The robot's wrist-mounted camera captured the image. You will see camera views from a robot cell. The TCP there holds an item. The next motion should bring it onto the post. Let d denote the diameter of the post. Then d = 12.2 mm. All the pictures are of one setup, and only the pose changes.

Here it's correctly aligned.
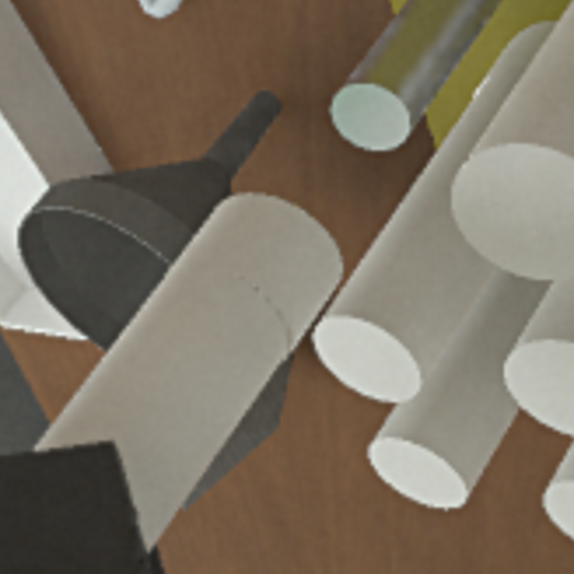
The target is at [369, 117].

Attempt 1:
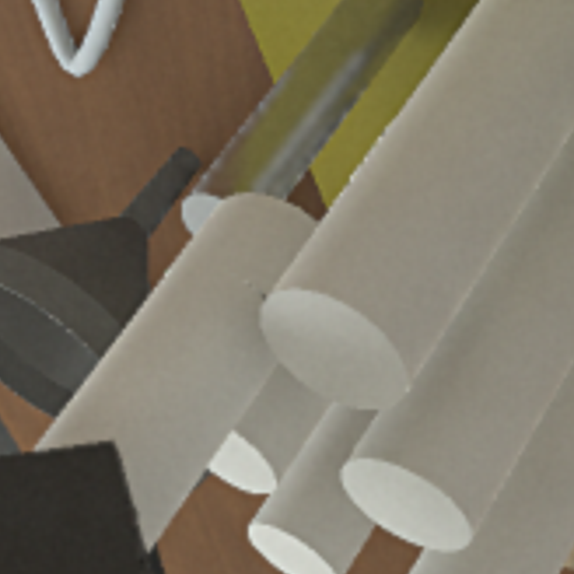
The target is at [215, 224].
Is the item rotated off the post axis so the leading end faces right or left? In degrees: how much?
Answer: 0 deg
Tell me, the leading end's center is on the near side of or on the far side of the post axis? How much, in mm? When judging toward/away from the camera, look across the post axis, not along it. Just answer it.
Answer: 7.1 mm to the near side
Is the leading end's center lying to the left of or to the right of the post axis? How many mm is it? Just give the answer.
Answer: 8.8 mm right
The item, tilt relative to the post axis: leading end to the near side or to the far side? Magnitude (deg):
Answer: 0 deg

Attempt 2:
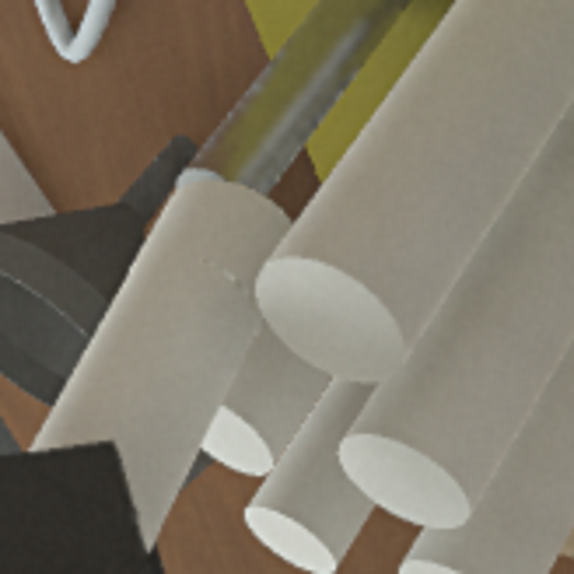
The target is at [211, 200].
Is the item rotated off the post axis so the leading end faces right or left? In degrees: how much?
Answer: 8 deg left
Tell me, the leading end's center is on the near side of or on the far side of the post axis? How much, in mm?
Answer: 2.8 mm to the near side
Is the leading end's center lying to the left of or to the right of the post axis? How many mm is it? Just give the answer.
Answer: 4.9 mm right
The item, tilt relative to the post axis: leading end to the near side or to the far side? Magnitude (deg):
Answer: 3 deg to the far side
